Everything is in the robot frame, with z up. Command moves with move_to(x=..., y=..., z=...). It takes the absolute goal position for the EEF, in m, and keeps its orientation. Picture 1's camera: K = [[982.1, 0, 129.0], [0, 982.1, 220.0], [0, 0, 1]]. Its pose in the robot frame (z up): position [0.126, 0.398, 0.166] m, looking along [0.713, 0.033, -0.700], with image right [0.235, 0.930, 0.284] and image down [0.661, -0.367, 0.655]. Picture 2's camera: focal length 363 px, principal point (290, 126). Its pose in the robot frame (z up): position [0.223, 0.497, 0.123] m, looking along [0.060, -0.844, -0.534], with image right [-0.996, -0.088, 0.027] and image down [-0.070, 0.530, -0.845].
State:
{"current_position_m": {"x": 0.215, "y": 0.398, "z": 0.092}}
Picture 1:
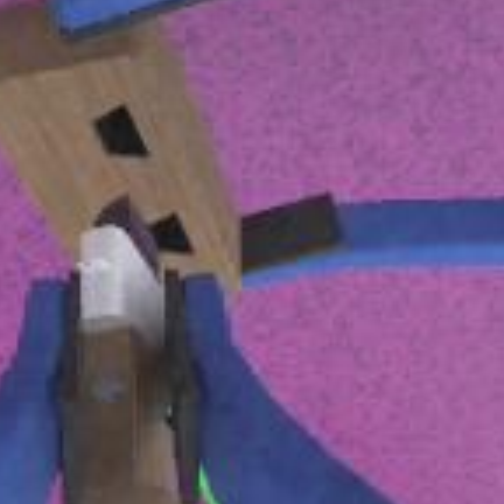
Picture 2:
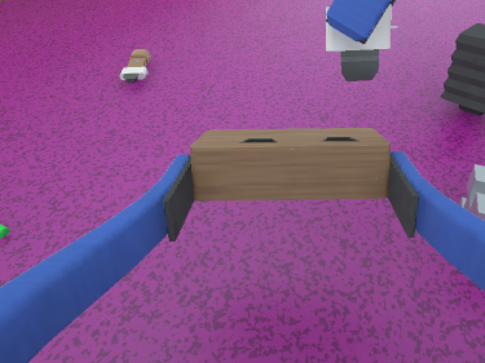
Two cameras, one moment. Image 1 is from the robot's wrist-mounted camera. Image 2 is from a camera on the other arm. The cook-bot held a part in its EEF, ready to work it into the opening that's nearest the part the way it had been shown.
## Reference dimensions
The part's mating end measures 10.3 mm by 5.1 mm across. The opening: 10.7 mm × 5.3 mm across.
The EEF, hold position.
move_to(x=0.215, y=0.398, z=0.092)
